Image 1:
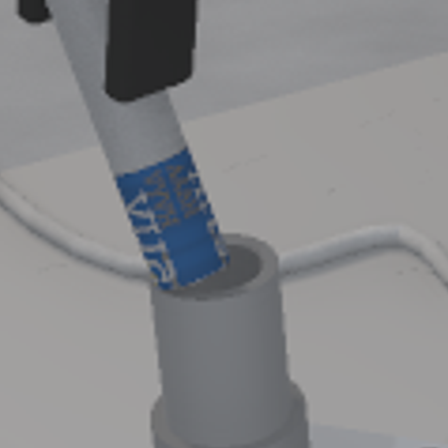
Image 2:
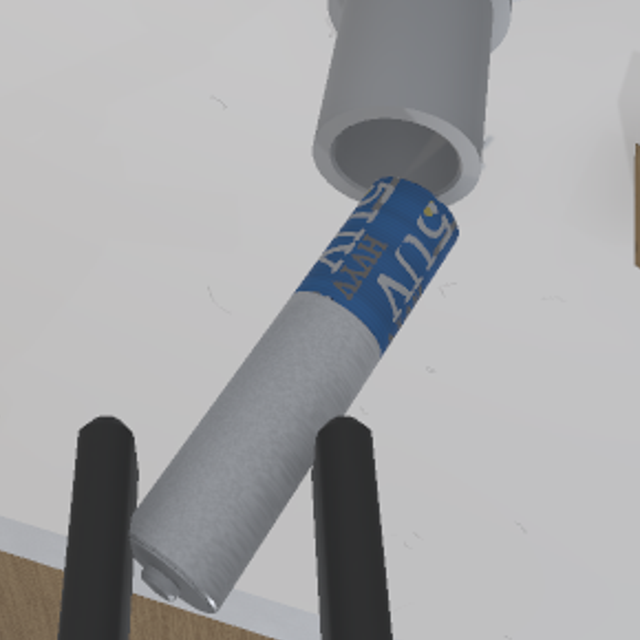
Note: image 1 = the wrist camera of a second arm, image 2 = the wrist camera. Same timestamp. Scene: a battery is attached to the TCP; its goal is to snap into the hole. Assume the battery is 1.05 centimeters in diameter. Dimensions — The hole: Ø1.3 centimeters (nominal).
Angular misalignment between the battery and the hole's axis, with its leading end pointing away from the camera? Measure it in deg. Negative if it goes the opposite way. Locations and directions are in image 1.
-18

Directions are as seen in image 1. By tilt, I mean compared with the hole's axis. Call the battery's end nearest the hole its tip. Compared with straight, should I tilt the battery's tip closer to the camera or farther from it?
Farther from the camera.

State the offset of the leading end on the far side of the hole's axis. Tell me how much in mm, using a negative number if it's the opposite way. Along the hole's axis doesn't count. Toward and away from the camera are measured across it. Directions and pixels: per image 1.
-5.3

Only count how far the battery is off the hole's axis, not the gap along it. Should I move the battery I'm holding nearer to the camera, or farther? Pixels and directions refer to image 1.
I should move it farther.

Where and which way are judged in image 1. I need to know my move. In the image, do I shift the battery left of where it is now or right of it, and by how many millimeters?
Right of it, 2.7 mm

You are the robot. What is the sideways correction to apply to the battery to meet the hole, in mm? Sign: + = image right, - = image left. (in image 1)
+2.7 mm
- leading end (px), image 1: (193, 275)
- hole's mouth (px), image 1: (213, 265)
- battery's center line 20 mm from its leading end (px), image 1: (140, 133)
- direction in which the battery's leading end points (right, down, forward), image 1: [0.35, 0.93, 0.09]
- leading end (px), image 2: (415, 210)
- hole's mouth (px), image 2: (395, 161)
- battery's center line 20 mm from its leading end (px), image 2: (315, 356)
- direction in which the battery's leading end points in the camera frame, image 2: [0.58, -0.64, 0.51]
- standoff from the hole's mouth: 2.0 mm
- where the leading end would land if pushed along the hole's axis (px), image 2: (417, 195)
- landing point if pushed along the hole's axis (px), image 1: (195, 288)

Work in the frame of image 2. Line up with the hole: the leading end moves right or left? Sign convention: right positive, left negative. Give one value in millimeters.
-2.8
